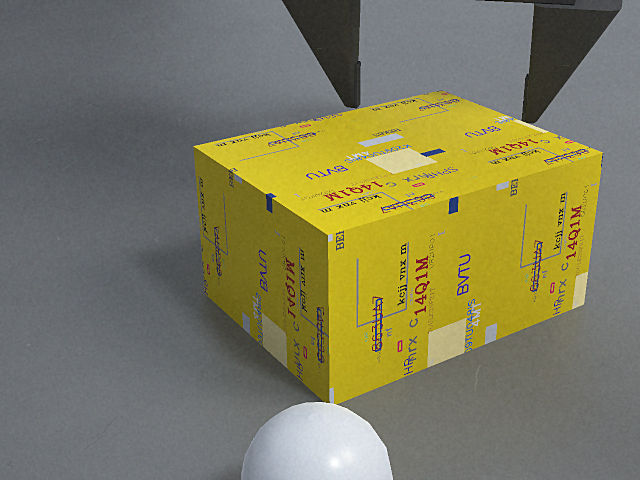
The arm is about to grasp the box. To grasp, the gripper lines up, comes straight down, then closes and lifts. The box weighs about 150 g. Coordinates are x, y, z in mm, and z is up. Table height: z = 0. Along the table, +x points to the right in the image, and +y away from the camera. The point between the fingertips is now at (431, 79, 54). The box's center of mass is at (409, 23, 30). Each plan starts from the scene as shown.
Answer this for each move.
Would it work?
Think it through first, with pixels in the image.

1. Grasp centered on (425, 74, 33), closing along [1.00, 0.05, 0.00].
Open fingertips: (342, 169) and (504, 165)
Their height above the table: 33 mm
Way in: clear.
The fingers overlap it by 28 mm from their tips.
They meet a corner or a slope.
That's too steep for friction to hold.
Answer: No

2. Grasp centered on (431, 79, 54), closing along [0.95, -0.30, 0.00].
Open fingertips: (358, 106) and (522, 120)
Their height above the table: 54 mm
Way in: clear.
The fingers overlap it by 6 mm from their tips.
They meet a corner or a slope.
That's too steep for friction to hold.
Answer: No
